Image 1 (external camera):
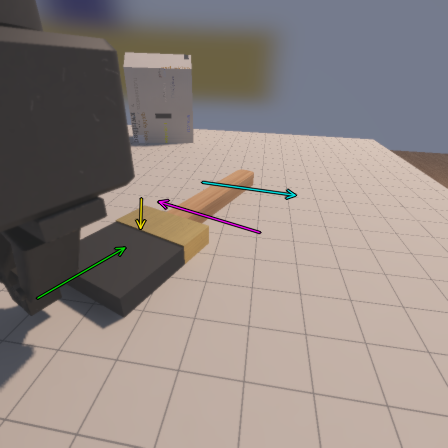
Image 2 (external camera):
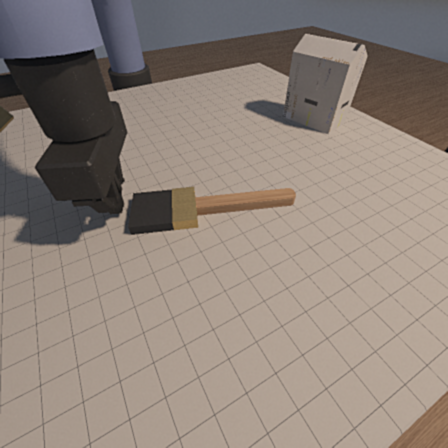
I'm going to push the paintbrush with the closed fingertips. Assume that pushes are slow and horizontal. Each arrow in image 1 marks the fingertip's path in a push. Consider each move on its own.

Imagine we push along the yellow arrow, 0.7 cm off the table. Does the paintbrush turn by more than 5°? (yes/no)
yes

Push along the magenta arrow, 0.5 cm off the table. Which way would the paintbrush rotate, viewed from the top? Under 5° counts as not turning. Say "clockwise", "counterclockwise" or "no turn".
counterclockwise
